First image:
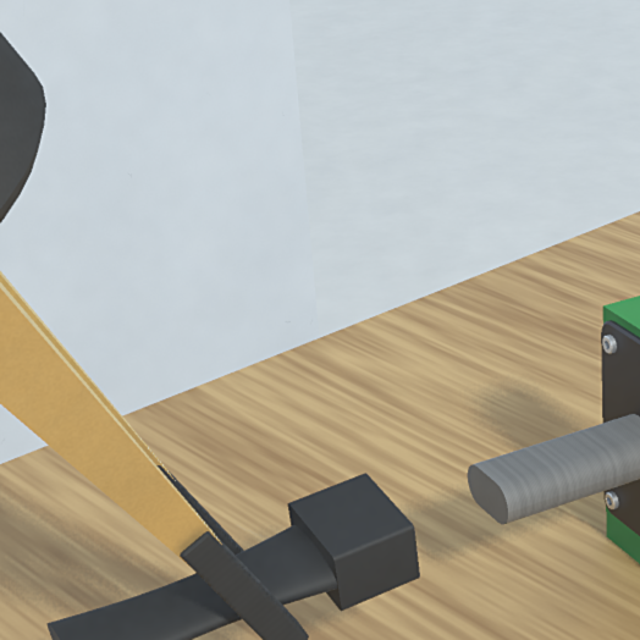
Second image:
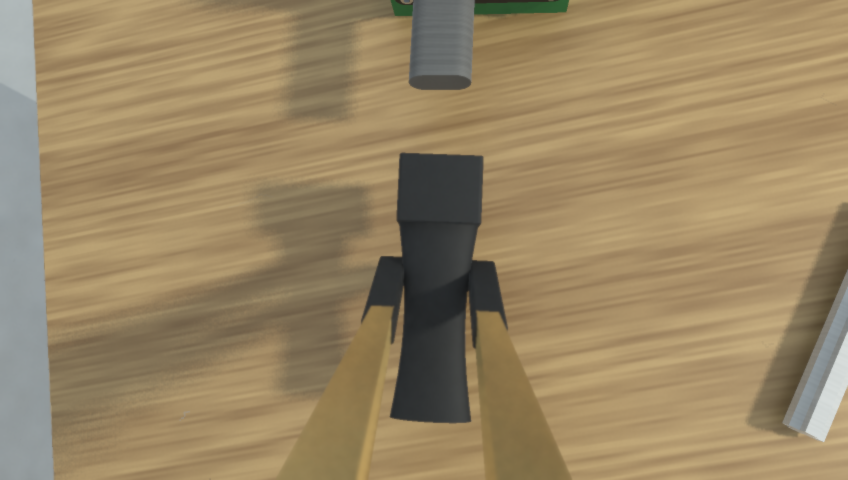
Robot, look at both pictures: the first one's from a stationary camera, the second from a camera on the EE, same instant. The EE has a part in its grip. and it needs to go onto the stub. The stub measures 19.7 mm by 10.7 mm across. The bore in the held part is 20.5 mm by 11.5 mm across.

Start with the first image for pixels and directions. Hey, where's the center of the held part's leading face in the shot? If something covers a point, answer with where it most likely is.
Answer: (392,524)
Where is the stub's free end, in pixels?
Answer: (487,494)
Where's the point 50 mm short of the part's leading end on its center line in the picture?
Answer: (186,608)
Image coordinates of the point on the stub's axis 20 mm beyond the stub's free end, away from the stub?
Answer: (411,519)
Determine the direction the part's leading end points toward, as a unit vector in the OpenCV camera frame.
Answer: [0.84, -0.31, 0.44]
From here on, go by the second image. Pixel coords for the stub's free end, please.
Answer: (439,82)
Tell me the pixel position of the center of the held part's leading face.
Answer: (441,159)
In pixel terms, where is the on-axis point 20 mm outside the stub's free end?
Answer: (436,143)
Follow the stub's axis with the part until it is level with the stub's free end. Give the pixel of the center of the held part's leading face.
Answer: (444,80)
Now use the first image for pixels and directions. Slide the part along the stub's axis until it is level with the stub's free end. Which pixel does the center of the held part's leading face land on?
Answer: (490,492)
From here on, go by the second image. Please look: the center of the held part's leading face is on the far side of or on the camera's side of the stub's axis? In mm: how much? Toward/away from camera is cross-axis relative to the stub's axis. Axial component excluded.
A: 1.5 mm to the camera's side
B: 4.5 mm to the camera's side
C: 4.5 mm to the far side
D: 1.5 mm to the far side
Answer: A
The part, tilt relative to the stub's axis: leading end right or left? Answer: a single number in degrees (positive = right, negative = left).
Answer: 0
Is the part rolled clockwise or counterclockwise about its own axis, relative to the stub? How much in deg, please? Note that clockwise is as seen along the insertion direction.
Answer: clockwise, 5°
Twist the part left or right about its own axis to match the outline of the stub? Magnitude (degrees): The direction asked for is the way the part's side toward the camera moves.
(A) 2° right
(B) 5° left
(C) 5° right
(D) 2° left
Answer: B
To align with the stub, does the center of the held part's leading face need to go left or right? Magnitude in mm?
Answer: left, 1.6 mm
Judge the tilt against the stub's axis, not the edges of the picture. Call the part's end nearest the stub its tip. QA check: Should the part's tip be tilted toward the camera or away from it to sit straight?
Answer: The tip should be tilted 5° away from the camera.
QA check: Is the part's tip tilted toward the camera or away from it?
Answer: The tip is tilted 5° toward the camera.
